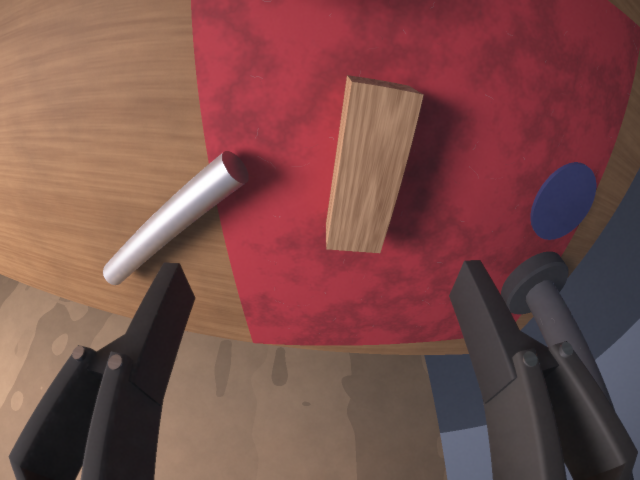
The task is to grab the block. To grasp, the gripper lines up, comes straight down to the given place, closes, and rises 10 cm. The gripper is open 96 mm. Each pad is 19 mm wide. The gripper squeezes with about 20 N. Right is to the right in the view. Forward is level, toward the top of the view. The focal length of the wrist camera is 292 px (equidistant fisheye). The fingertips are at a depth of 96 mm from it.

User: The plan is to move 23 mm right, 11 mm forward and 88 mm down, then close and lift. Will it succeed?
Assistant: No
